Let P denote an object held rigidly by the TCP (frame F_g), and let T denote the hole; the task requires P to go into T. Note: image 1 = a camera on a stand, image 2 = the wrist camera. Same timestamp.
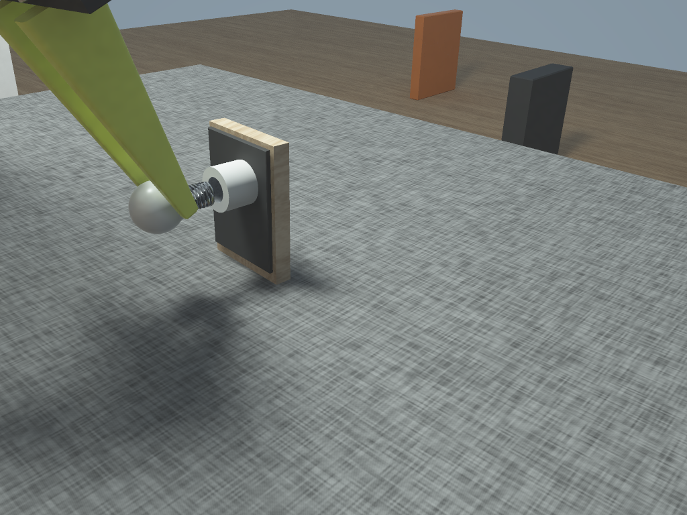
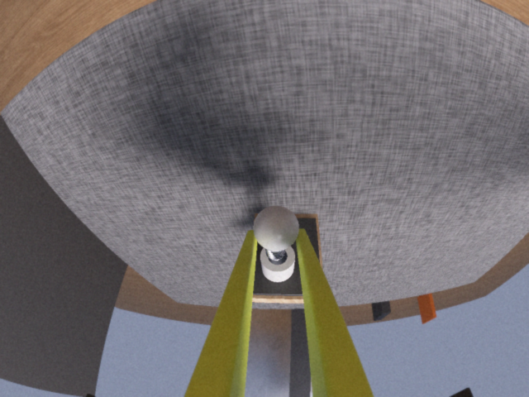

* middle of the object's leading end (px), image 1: (208, 193)
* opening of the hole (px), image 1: (215, 190)
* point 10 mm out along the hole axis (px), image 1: (199, 194)
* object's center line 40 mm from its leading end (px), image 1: (140, 211)
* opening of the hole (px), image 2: (277, 256)
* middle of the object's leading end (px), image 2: (275, 252)
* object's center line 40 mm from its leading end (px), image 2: (276, 219)
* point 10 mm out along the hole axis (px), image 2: (277, 249)
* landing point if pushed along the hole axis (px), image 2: (275, 256)
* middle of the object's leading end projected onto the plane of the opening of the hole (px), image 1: (217, 191)
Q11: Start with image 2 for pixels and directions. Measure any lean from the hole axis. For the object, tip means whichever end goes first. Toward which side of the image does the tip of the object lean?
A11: Left
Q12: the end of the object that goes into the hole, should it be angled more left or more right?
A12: right
